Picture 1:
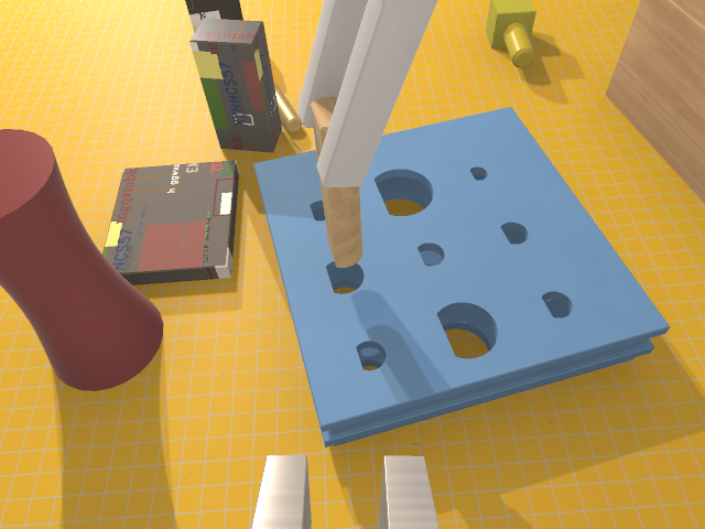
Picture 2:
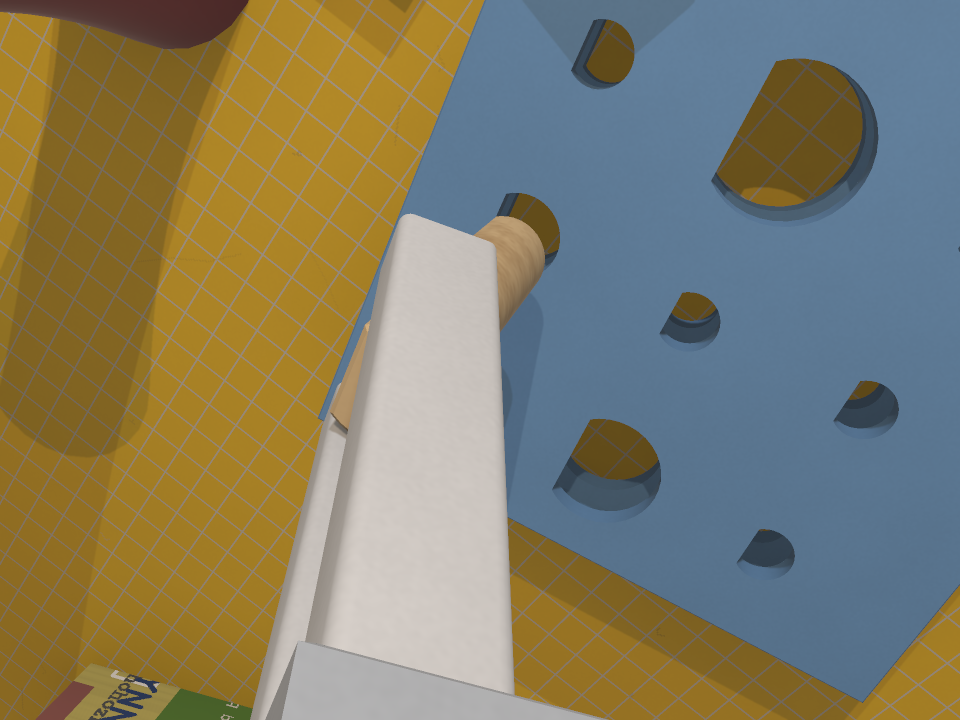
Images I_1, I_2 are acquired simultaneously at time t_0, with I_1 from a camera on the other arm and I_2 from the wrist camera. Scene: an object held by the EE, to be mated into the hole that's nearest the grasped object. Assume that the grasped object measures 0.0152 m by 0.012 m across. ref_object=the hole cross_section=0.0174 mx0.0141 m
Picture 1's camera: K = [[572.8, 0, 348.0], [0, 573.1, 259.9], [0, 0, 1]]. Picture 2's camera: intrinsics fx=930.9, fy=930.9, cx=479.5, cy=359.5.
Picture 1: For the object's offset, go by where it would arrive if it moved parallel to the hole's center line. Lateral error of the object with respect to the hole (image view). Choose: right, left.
Right

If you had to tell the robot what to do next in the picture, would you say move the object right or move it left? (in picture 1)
I'd say move it left.

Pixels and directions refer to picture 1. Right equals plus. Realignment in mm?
-1.0 mm
